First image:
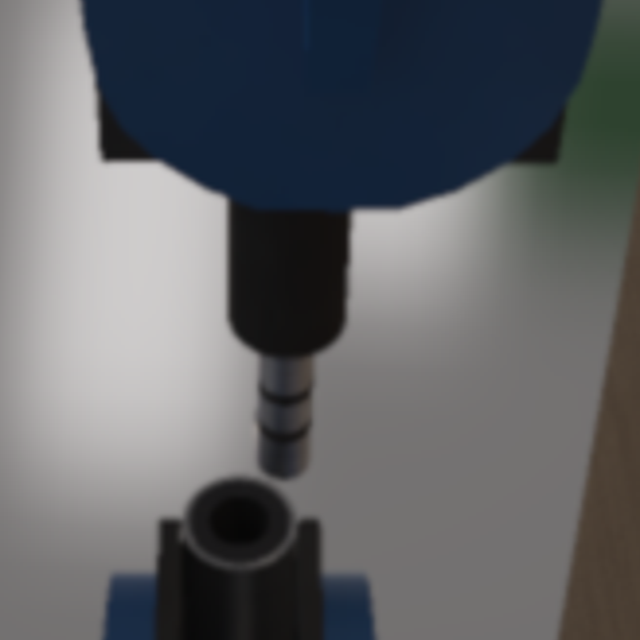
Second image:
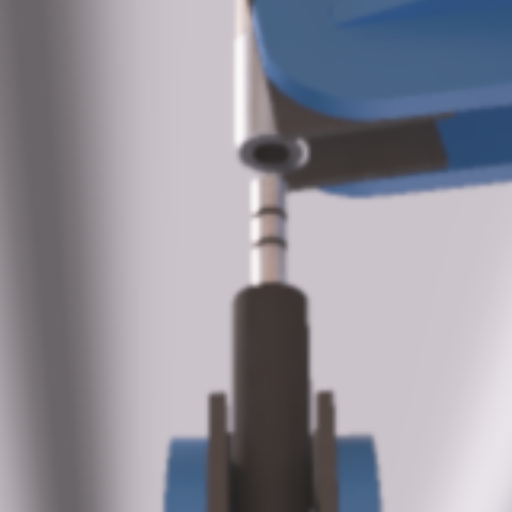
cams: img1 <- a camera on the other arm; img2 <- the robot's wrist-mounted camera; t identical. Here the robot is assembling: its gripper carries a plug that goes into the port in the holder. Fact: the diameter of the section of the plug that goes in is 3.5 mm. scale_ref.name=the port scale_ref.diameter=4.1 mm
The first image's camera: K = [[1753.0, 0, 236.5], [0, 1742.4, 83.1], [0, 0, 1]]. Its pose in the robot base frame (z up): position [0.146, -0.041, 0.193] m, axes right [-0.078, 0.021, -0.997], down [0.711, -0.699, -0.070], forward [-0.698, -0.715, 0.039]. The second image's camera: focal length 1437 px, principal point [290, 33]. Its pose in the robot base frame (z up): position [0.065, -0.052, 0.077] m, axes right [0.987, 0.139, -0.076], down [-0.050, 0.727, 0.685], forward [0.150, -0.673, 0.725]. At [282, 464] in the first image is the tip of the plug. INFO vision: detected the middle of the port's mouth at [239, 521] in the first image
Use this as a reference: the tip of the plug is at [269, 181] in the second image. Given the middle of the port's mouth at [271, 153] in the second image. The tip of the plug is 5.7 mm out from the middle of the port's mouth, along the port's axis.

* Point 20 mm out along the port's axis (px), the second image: [273, 319]
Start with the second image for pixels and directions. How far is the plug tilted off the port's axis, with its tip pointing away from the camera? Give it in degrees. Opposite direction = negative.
0
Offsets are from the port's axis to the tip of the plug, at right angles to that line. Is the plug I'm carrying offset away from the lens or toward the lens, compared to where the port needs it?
It's offset toward the lens.
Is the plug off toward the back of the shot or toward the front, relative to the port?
Toward the front
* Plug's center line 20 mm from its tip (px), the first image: [288, 242]
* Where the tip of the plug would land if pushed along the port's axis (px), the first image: [281, 518]
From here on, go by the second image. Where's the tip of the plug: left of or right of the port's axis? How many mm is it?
Left, 0.2 mm
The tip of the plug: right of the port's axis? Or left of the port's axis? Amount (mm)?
Left, 0.2 mm
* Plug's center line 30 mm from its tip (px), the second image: [272, 460]
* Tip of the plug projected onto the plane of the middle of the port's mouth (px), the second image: [269, 137]
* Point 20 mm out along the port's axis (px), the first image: [240, 313]
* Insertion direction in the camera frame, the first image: [0.00, 0.78, 0.62]
